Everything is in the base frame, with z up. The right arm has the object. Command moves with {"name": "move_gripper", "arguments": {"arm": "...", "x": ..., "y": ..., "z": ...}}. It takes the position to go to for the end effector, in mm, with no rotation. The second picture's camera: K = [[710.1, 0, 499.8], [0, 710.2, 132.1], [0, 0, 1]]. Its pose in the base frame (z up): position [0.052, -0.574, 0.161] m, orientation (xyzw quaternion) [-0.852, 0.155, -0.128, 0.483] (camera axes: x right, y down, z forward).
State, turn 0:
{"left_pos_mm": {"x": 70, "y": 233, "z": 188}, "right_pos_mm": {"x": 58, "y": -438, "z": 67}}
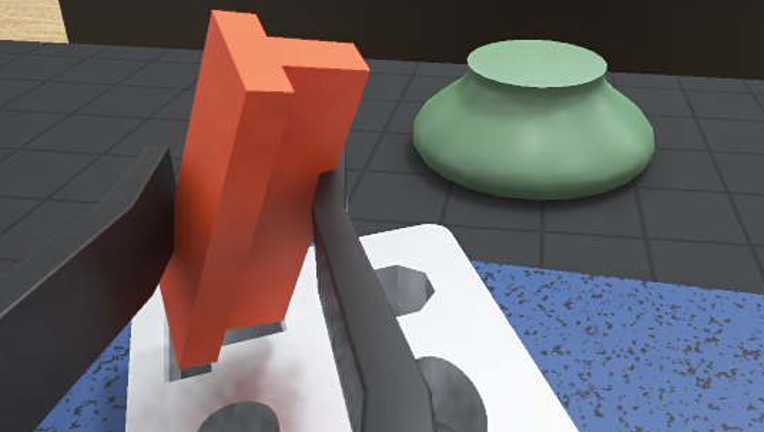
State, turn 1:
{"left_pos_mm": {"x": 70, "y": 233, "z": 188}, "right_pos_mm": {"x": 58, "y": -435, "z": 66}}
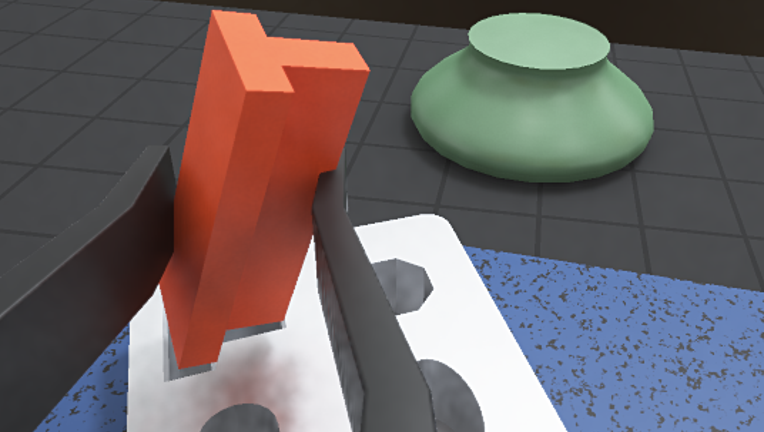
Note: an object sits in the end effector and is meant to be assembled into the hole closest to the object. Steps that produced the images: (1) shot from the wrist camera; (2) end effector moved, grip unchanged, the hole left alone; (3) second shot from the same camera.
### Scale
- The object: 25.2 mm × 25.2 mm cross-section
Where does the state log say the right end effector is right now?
{"x": 58, "y": -435, "z": 66}
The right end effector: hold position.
{"name": "move_gripper", "arguments": {"arm": "right", "x": 58, "y": -435, "z": 66}}
